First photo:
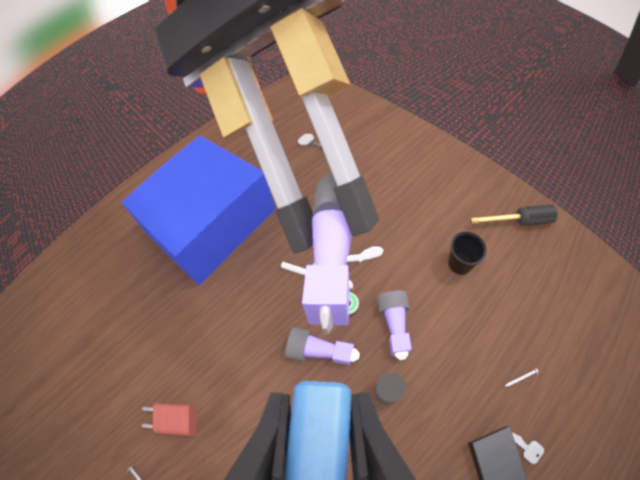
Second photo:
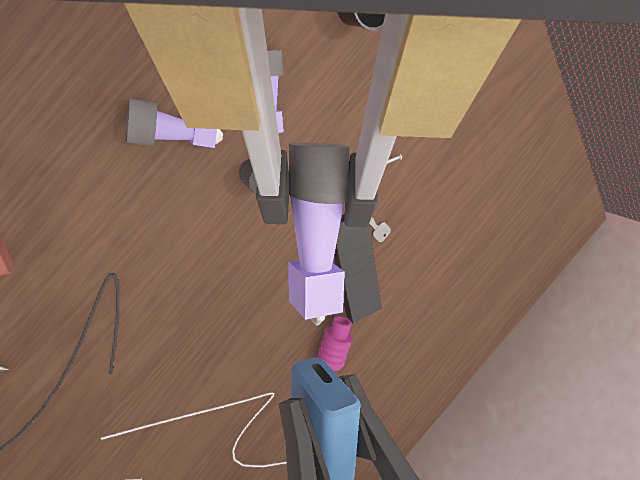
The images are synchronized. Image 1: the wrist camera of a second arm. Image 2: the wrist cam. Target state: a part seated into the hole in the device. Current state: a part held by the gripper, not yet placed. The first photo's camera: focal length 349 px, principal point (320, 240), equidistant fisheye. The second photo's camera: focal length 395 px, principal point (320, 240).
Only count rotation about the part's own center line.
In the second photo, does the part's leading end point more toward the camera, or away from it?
away
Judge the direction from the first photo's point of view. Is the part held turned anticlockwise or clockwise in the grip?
clockwise
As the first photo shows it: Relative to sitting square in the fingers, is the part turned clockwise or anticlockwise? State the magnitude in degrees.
clockwise, 24°
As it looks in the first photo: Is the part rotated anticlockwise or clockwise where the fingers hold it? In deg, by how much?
clockwise, 24°
